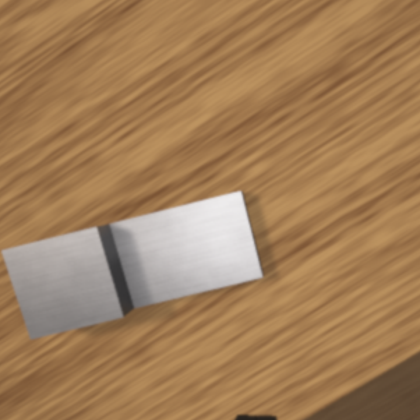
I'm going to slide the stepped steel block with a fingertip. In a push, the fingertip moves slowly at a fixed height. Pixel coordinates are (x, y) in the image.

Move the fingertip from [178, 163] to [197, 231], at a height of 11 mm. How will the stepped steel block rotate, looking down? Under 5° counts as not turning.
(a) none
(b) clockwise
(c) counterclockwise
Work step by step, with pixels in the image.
In the image, it goes mostly down.
The center of mass is at [118, 267].
The push's line passes right of the center of mass.
Pushing down, right of the center of mass, turns it clockwise.
Answer: b
